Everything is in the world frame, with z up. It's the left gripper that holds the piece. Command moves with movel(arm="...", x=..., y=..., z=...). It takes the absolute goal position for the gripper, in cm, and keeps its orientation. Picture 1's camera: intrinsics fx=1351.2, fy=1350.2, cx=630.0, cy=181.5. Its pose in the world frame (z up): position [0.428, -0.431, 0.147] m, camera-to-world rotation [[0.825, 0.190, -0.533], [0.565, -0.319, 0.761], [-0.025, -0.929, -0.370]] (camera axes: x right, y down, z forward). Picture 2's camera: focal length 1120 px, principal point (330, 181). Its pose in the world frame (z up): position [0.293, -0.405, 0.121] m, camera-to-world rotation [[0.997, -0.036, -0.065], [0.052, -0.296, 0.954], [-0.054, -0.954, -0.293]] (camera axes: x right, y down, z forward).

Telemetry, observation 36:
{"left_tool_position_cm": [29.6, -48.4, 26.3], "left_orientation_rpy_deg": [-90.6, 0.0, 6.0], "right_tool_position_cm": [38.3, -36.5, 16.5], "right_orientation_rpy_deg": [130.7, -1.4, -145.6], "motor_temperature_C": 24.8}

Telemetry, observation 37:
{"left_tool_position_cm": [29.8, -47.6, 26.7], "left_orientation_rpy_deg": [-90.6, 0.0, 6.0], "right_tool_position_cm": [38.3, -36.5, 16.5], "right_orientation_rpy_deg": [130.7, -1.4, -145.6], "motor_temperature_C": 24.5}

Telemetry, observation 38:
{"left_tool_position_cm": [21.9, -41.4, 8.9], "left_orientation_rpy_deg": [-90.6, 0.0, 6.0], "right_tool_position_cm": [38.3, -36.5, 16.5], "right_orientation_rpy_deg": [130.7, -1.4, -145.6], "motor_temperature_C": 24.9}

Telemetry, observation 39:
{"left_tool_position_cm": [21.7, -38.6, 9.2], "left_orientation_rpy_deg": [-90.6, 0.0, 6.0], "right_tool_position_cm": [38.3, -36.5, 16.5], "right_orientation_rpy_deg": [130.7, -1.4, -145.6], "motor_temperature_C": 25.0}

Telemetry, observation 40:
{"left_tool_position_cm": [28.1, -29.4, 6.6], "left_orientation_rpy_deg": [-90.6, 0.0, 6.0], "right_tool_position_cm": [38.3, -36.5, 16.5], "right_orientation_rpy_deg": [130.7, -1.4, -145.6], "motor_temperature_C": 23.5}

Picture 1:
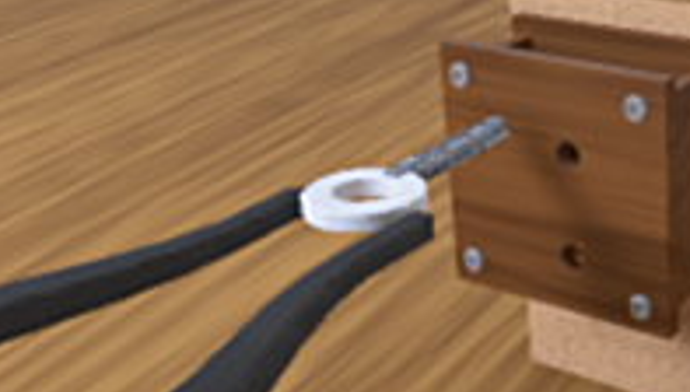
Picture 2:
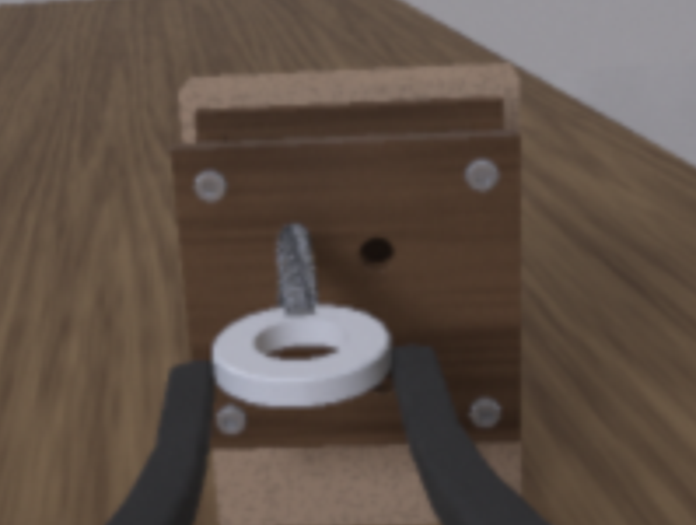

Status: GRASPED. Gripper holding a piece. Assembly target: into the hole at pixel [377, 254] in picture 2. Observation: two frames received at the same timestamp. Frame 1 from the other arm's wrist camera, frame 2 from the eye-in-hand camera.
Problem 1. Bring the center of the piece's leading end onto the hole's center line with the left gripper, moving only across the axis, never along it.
movel(arm="left", x=29.2, y=-29.4, z=6.1)
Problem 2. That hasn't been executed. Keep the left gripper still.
movel(arm="left", x=28.1, y=-29.4, z=6.6)
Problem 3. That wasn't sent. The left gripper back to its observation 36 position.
movel(arm="left", x=29.6, y=-48.4, z=26.3)
